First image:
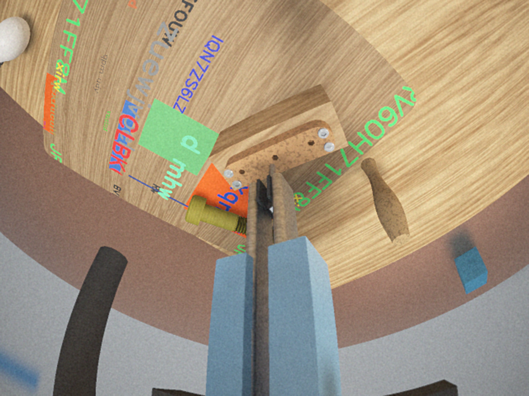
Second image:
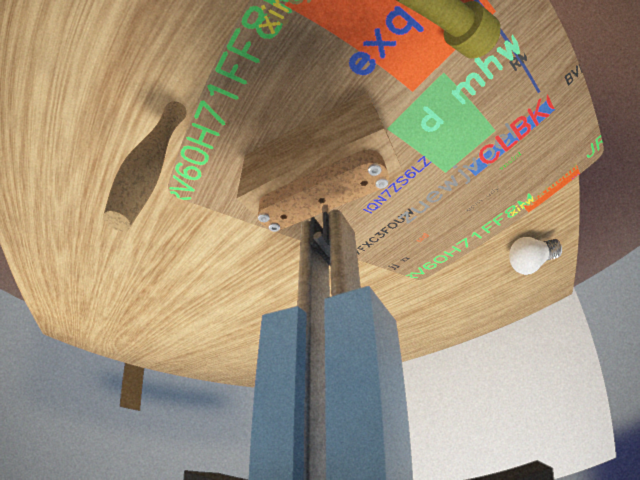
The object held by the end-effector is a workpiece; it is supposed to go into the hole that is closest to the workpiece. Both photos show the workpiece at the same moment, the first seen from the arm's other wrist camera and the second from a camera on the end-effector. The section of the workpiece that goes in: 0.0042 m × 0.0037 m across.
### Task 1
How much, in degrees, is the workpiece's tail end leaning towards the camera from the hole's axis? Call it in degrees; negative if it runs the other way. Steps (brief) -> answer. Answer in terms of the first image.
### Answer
Tip at (272, 165)
30 mm back along its center line: (271, 203)
If it were straight, that would be at (270, 197)
The difference has a component of 7.1 px further from the camera
At about 1.34 px/mm, that's 7.1 / 1.34 = 5.3 mm
Its tail end leans asin(5.3 / 30) = 10° that way, so its tip points nearer to the camera
=> -10

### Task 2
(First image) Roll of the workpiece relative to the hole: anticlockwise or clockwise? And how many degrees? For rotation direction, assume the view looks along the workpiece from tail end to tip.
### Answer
Can't tell exactly from this view: probably between 30° clockwise and 13° anticlockwise. A closer look or another angle would help.

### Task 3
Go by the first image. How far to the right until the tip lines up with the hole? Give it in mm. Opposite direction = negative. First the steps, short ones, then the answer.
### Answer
Tip at (272, 165), hole at (275, 157)
Gap along the axis ≈ 6.3 mm
Pushed straight in, it lands at (272, 160)
Its miss has a component of 2.4 px to the left
Scale that way ≈ 1.53 px/mm
Offset = 2.4 / 1.53 = 1.6 mm
=> 1.6

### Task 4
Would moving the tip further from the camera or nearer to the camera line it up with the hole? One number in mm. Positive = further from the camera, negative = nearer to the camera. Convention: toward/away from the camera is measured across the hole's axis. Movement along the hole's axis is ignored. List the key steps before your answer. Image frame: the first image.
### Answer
The first image: tip at (272, 165), hole at (275, 157)
The second image: tip at (325, 206), hole at (322, 200)
Let g be the gap along the axis, d the offset away from the first image's camera, and s the offset to the right in the first image
s ≈ -1.5 mm
In the first image it looks 5.0 mm out along the axis: 0.54 g + 0.84 d + 0.01 s = 5.0
In the second image it looks 3.4 mm out along the axis: 0.73 g - 0.69 d - 0.05 s = 3.4
Solving: g = 6.3 mm, d = 1.9 mm
=> -1.9

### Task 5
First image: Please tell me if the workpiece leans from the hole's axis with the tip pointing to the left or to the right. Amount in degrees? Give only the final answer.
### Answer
left, 1°
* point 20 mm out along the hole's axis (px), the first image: (274, 176)
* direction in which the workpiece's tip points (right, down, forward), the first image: [0.04, -0.79, 0.62]
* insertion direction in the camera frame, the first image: [0.06, -0.66, 0.75]
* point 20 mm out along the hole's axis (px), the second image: (324, 229)
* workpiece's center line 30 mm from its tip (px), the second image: (329, 246)
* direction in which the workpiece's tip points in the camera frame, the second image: [-0.04, -0.68, 0.73]
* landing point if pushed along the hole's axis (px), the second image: (324, 198)

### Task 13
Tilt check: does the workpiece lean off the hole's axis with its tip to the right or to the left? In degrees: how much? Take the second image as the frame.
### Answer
0°

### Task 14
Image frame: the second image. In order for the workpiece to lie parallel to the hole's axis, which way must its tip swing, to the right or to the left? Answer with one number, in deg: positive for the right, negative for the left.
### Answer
0
